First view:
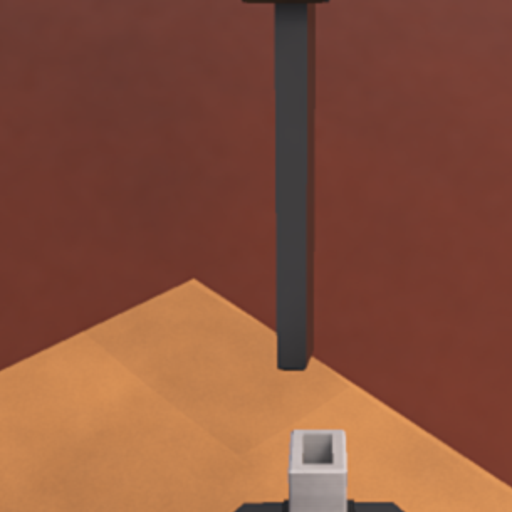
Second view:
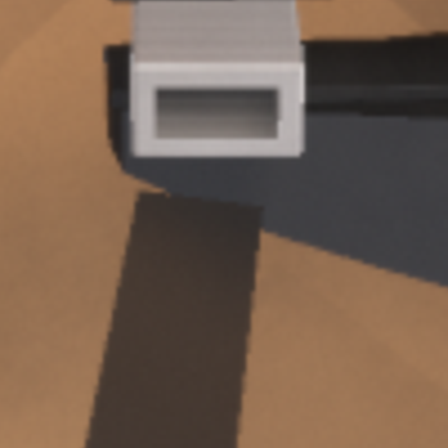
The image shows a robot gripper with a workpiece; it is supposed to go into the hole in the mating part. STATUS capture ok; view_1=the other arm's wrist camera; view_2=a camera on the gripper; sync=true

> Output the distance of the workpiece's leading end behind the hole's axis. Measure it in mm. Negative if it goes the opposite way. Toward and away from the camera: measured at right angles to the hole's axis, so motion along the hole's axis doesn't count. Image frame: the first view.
2
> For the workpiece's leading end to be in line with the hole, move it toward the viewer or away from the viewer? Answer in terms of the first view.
toward
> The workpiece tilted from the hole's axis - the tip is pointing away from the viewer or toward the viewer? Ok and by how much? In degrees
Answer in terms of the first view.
toward, 5 degrees
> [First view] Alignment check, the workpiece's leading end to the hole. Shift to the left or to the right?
right
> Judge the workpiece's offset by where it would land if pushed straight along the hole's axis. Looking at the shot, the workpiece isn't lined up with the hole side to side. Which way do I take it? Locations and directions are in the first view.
Right
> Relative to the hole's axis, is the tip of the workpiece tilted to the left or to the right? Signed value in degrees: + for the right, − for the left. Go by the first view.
-1
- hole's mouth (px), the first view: (317, 448)
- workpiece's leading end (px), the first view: (295, 362)
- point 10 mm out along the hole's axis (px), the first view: (317, 376)
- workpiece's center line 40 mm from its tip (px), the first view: (295, 18)
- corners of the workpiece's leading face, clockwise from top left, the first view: (288, 353), (310, 354), (303, 371), (280, 370)
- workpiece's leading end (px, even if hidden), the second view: (198, 219)
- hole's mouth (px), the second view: (217, 113)
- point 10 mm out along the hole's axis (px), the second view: (220, 175)
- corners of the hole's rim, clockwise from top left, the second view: (155, 88), (279, 88), (278, 138), (155, 138)
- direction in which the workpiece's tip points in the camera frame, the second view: [0.09, -0.47, 0.88]
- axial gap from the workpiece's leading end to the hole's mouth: 11 mm
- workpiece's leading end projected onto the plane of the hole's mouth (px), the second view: (195, 147)
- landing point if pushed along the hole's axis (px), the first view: (297, 443)
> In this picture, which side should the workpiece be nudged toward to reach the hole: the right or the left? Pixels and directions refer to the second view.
It should be nudged toward the right.
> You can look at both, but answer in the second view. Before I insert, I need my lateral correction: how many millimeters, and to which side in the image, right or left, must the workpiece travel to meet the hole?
2 mm, right
